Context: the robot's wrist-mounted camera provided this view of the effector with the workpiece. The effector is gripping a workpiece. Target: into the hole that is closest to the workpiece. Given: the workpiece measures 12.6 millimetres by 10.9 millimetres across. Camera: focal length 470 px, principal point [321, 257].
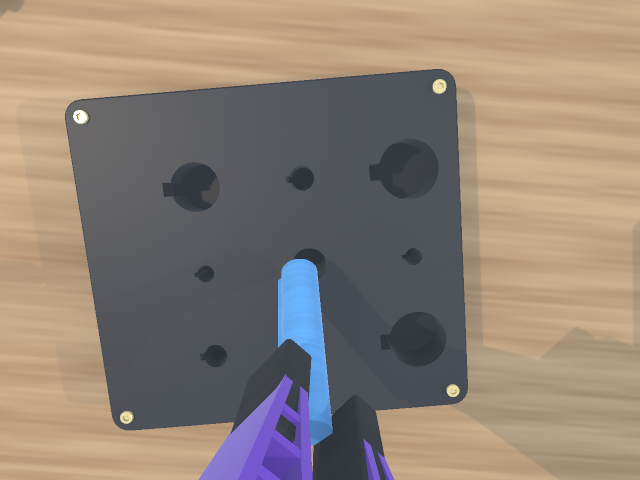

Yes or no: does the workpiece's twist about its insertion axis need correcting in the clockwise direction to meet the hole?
Yes
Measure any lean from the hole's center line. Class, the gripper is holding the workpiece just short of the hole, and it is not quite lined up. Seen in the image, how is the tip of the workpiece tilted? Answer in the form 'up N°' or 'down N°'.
up 33°
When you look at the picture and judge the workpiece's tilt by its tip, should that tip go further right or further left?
The tip should go further right.
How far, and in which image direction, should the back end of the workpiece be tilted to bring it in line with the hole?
4° to the left
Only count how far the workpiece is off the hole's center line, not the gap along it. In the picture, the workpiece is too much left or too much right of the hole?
Too much left
